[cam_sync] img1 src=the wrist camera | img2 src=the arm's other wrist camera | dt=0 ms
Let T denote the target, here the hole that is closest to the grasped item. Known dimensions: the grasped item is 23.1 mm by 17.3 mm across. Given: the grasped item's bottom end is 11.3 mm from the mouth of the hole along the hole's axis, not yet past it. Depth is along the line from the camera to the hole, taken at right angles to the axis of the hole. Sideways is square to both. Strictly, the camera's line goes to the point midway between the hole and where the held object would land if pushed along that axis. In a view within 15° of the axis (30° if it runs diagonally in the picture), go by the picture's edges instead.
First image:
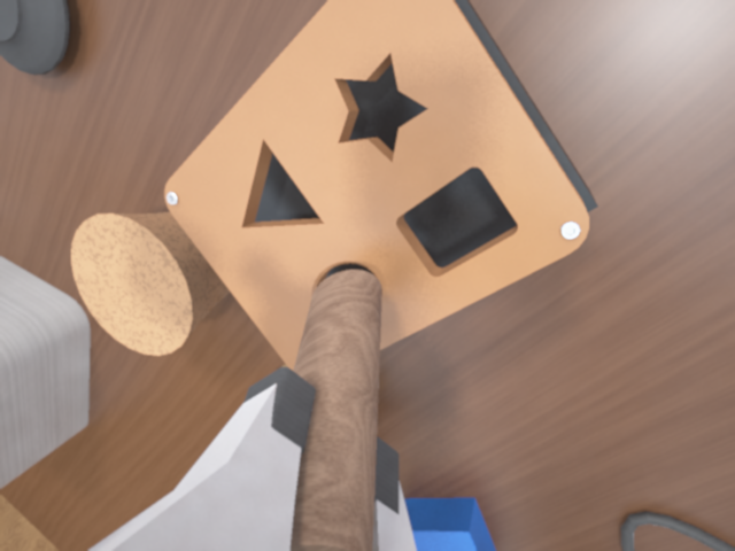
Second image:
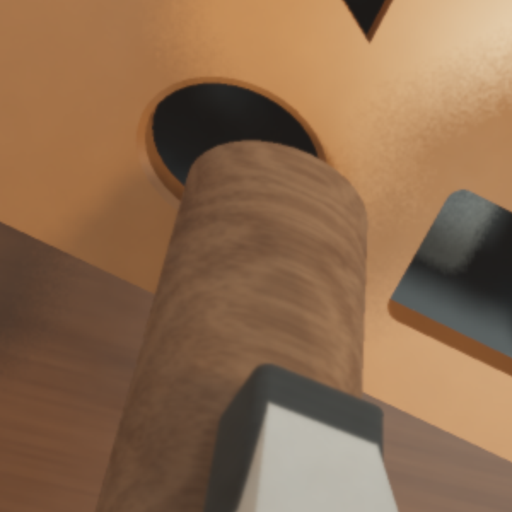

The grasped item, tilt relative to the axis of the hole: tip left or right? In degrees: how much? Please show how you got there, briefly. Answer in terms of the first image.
Tip at (346, 297)
50 mm back along its center line: (323, 453)
If it were straight, that would be at (244, 403)
The difference has a component of 92.2 px right
At about 5.16 px/mm, that's 92.2 / 5.16 = 17.9 mm
Its tail end leans asin(17.9 / 50) = 21° that way, so its tip points left
=> left, 21 degrees

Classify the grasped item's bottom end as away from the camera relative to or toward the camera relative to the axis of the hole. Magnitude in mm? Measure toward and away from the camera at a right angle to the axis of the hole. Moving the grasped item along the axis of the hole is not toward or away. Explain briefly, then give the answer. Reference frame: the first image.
The first image: tip at (346, 297), hole at (345, 293)
The second image: tip at (277, 204), hole at (232, 158)
Let g be the gap along the axis, d the offset away from the first image's camera, and s the offset to the right in the first image
s ≈ 1.2 mm
In the first image it looks 0.6 mm out along the axis: 0.56 g + 0.83 d - 0.01 s = 0.6
In the second image it looks 6.8 mm across the axis (right is positive): -1.0 d = 6.8
Solving: g = 11.2 mm, d = -6.8 mm
=> toward, 6.8 mm

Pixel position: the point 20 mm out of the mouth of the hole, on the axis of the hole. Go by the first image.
(317, 321)

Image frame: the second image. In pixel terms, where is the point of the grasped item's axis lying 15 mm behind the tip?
(265, 287)

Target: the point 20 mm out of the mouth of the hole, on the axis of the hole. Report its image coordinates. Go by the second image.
(220, 202)

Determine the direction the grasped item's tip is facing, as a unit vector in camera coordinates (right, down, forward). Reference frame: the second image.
[0.05, -0.57, 0.82]

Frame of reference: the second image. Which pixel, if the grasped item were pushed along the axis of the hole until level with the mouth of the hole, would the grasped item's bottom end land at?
(280, 179)

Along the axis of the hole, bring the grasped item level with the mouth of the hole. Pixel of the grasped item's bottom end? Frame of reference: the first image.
(360, 283)

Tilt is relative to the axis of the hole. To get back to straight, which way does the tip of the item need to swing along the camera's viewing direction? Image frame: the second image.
Away from the camera

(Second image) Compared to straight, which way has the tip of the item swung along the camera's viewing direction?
Toward the camera
